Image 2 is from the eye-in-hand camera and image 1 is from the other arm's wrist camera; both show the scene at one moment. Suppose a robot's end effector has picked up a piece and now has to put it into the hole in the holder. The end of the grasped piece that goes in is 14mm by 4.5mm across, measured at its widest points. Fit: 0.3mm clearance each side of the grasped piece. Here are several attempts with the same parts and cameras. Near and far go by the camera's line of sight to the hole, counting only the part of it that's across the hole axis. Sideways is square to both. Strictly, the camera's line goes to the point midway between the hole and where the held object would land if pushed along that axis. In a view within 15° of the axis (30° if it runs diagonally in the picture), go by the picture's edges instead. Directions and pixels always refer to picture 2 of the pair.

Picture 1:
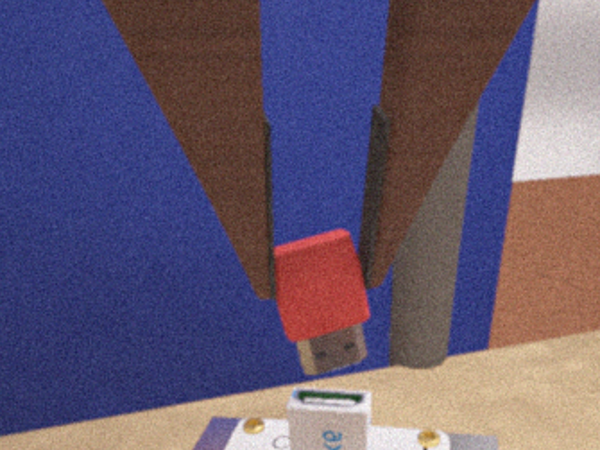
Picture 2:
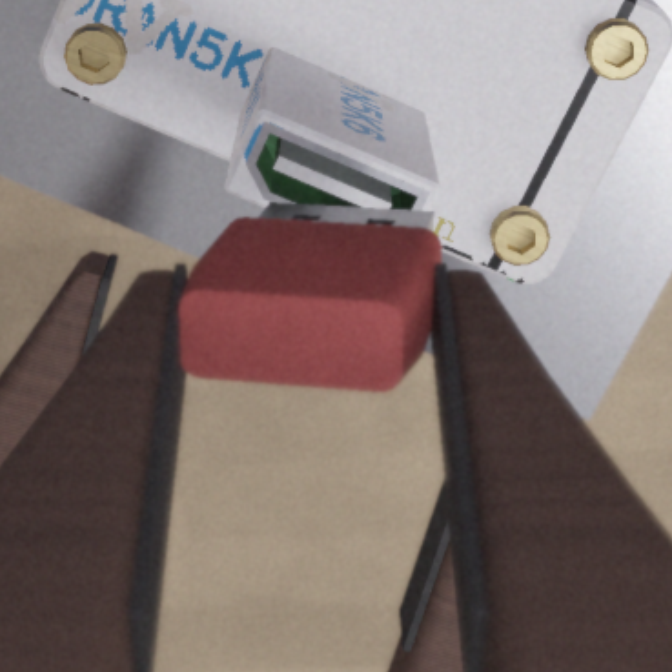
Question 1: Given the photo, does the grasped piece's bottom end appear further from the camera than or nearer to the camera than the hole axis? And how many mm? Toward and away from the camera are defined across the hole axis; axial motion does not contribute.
1 mm further
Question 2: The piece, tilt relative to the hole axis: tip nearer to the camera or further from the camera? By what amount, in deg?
4.4 degrees further
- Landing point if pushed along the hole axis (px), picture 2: [350, 197]
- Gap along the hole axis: 9 mm

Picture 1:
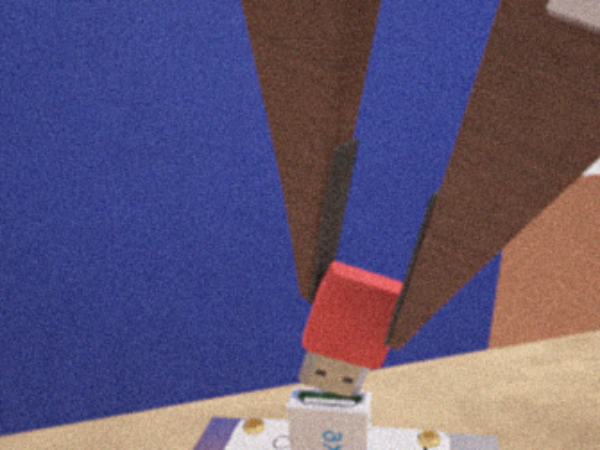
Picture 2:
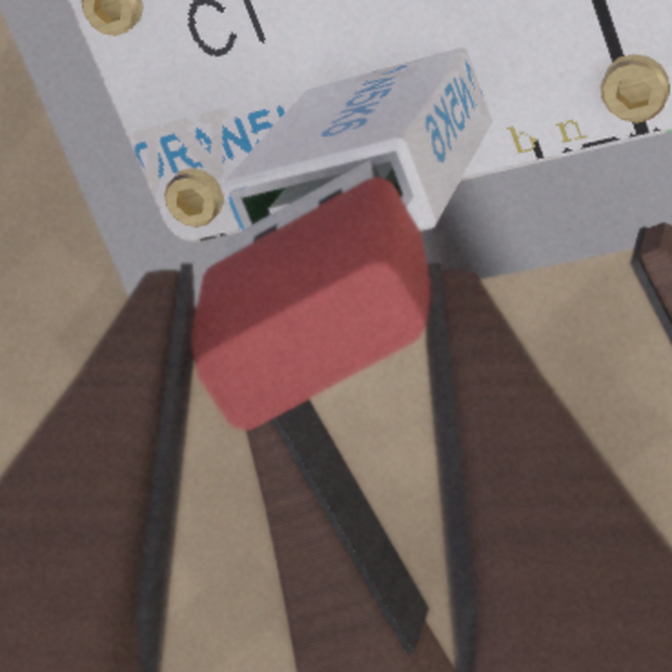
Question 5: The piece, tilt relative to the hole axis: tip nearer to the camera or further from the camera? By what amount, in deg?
16.2 degrees further
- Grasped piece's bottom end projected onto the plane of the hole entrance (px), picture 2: [322, 205]
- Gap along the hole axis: 3 mm
